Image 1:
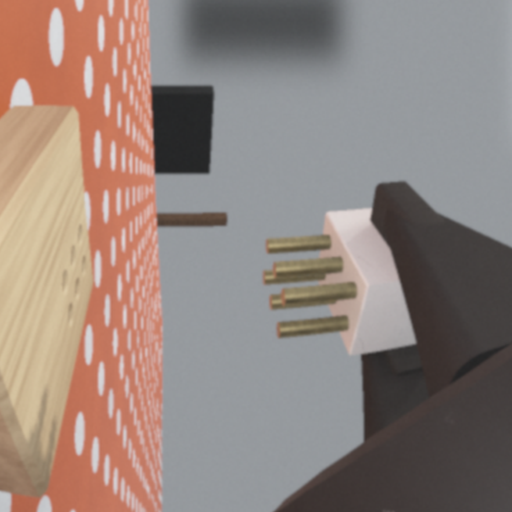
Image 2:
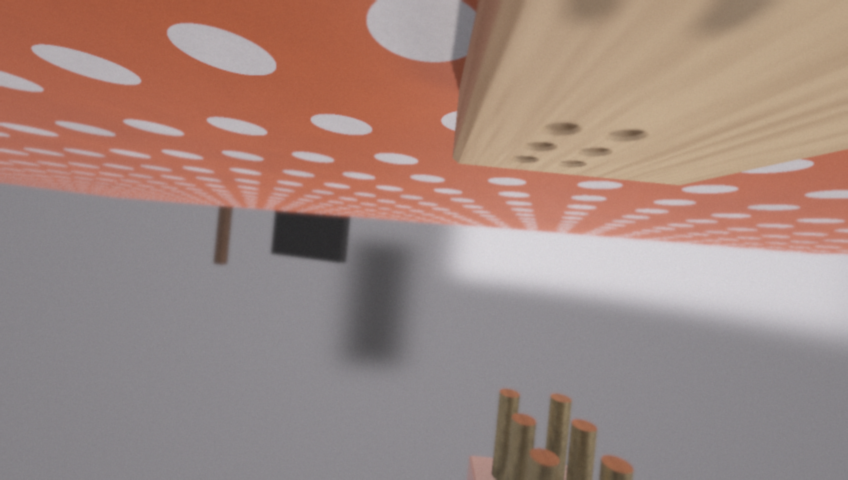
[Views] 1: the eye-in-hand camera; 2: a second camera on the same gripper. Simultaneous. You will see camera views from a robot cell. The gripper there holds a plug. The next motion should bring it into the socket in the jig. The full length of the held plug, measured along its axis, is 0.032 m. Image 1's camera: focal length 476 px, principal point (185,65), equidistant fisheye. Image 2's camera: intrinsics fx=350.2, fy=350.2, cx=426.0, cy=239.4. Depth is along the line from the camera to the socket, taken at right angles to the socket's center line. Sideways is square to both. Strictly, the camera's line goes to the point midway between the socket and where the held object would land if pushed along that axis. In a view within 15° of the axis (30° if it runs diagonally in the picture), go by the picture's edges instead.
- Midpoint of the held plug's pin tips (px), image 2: (554,422)
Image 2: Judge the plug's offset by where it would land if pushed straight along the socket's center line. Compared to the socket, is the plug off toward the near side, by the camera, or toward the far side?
Toward the near side, 4.2 mm.
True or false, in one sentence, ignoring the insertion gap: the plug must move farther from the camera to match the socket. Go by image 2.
True, it must move farther from the camera.
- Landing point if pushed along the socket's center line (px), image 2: (581,140)
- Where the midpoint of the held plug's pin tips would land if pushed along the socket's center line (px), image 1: (71,287)
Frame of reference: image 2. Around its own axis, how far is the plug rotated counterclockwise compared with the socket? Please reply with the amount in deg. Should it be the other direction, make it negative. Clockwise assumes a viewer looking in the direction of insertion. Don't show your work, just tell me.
0.0
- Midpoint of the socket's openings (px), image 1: (75,273)
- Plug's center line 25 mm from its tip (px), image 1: (394,273)
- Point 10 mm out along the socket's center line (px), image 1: (126,275)
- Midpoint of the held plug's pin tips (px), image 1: (272,286)
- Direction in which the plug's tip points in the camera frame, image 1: [-1.00, 0.00, -0.02]
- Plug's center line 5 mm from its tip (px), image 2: (550,459)
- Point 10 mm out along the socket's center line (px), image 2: (560,217)
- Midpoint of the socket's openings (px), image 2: (567,149)
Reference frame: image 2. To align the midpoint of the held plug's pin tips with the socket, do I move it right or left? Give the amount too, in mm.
Left, 1.8 mm
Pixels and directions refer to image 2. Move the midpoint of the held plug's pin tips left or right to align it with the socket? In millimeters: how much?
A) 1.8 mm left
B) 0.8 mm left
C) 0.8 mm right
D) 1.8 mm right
A
